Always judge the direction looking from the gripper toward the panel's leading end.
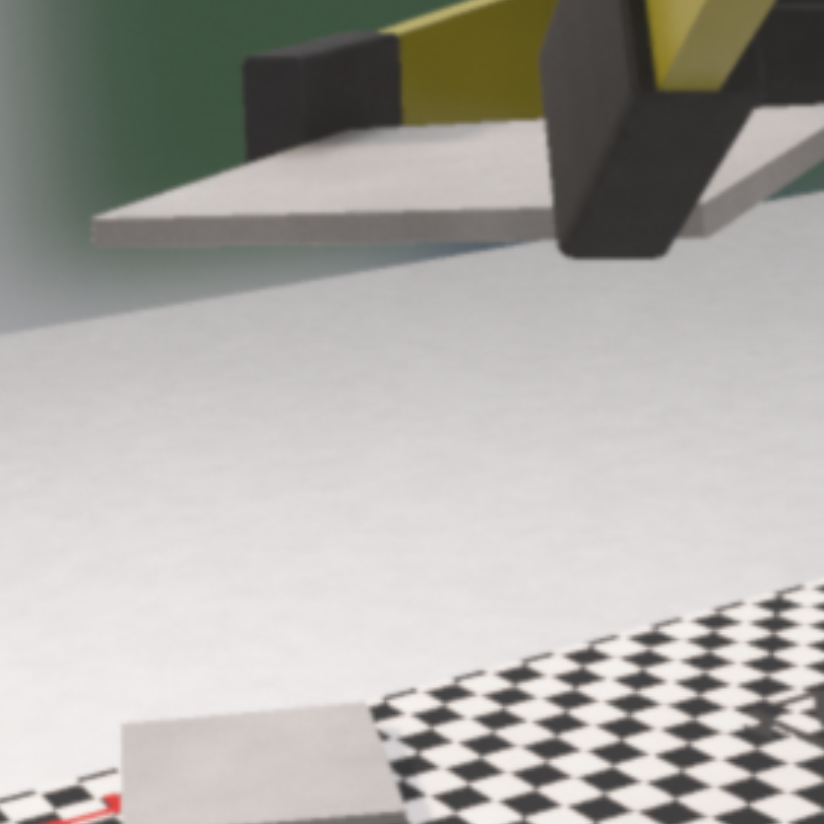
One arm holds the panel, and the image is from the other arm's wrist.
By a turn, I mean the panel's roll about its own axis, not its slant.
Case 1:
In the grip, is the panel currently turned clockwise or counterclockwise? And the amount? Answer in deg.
Clockwise, 5 degrees
